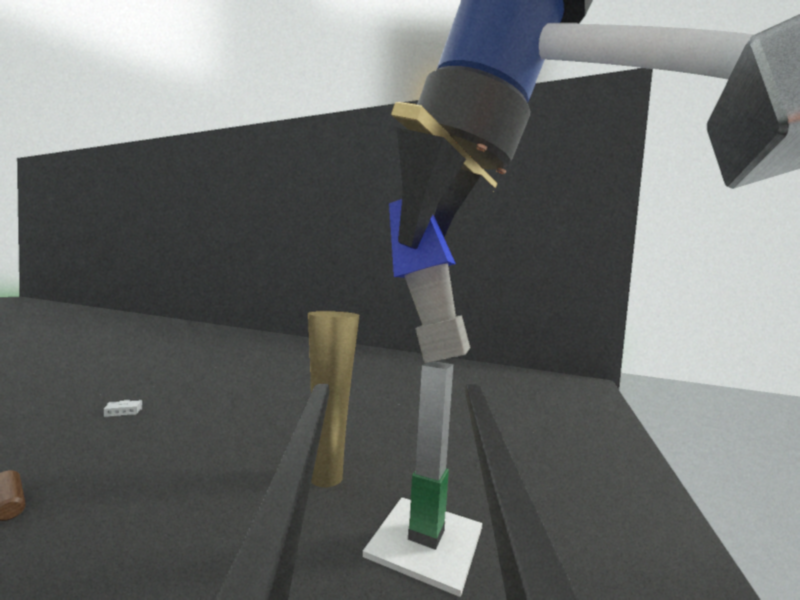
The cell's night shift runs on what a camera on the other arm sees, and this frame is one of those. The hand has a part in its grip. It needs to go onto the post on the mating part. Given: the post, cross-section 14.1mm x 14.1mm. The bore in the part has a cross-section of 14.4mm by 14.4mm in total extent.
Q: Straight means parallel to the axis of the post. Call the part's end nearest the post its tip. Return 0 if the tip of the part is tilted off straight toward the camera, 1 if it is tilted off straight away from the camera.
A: 0

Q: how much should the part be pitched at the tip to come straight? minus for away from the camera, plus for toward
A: -3°

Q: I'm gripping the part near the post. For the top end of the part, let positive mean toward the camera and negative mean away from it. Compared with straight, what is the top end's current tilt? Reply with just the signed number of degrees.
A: -3

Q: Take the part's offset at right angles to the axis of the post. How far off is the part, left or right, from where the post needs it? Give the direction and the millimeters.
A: 5.2 mm right

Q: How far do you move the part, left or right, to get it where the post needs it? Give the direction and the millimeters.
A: 5.2 mm left

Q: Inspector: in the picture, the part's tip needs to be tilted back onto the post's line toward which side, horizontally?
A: Left

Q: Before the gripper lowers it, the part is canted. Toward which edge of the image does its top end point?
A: Left

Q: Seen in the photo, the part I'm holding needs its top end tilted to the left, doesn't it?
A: No
